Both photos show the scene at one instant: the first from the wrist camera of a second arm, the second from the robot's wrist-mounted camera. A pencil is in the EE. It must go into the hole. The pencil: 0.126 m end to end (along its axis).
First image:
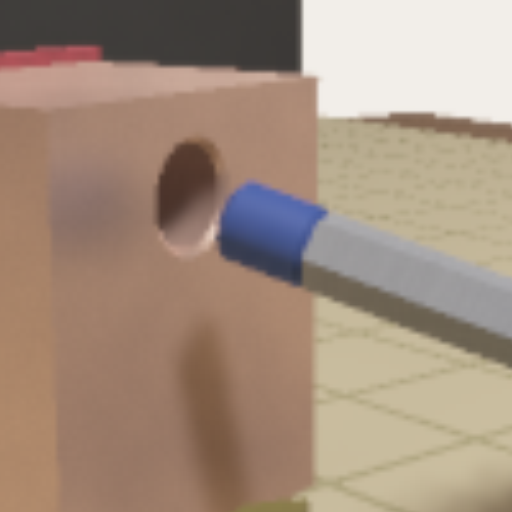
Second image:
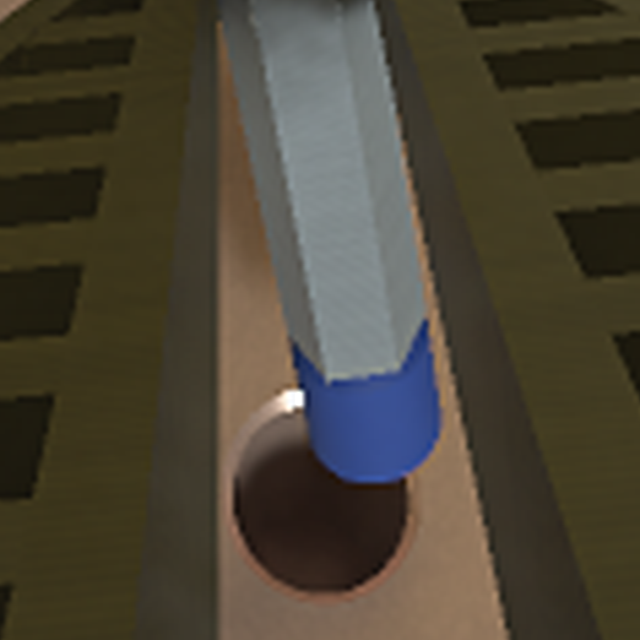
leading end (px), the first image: x=232, y=217
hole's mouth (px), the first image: x=192, y=197
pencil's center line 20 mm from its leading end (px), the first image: x=368, y=269
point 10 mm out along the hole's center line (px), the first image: x=252, y=204
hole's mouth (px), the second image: x=321, y=491
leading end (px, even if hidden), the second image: x=375, y=427
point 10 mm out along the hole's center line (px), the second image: x=328, y=444
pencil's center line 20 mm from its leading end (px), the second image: x=344, y=256
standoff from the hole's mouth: 9.6 mm
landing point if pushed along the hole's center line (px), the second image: x=366, y=472
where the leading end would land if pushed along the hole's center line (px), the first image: x=175, y=210

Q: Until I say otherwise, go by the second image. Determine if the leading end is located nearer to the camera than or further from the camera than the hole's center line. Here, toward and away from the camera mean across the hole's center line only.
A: further

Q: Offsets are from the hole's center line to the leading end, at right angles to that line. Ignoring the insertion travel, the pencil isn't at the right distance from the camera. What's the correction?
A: Bring it closer to the camera.

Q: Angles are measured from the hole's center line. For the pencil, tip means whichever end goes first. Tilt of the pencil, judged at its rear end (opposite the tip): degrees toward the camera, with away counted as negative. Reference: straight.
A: -12°

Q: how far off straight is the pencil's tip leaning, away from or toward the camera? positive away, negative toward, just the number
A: -12°

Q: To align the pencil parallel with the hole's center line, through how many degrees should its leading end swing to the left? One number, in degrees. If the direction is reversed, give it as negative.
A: 13

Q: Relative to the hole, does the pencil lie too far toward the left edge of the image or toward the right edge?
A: It lies too far toward the right edge.

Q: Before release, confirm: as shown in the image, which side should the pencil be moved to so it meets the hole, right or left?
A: Left

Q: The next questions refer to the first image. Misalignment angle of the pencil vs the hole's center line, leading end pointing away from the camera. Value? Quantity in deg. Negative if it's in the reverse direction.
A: -13
